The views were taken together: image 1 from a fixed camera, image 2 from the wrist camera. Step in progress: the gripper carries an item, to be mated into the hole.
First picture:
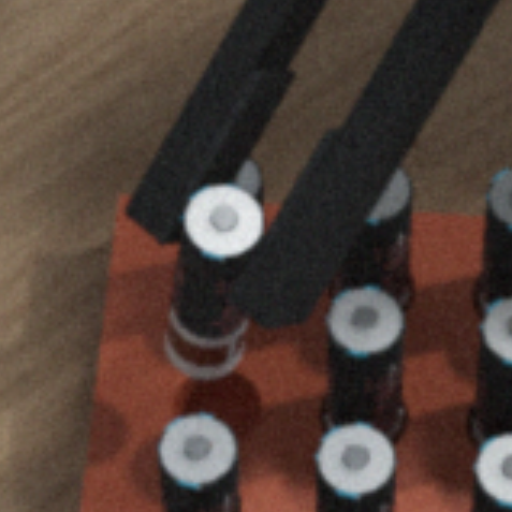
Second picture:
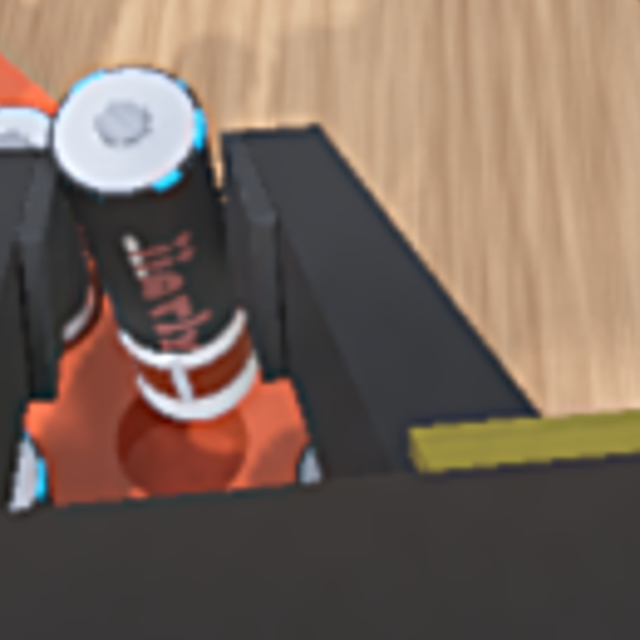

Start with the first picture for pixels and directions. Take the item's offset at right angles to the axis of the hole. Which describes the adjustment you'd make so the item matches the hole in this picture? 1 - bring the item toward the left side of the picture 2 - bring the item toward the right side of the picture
2
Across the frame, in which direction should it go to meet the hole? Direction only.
right
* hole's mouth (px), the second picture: [181, 440]
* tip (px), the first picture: [204, 344]
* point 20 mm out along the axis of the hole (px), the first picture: [214, 356]
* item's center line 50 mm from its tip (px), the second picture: [124, 128]
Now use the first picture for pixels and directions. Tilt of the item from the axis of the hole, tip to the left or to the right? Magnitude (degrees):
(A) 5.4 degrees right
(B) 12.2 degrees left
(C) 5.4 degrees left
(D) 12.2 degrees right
C
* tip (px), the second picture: [197, 361]
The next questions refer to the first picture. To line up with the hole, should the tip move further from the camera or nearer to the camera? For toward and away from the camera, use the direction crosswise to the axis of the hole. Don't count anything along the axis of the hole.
nearer
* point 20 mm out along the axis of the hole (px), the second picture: [178, 371]
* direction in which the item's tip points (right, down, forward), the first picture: [-0.10, 0.53, 0.84]
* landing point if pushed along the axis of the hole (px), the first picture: [207, 400]
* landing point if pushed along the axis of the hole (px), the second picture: [199, 437]
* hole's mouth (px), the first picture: [217, 407]
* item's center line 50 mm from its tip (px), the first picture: [224, 220]
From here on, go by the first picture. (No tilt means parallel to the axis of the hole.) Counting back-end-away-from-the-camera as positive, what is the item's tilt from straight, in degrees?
-4.4 degrees
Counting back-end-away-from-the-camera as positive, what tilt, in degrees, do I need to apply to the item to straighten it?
4.4 degrees
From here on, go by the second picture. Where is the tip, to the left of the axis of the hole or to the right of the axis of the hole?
right
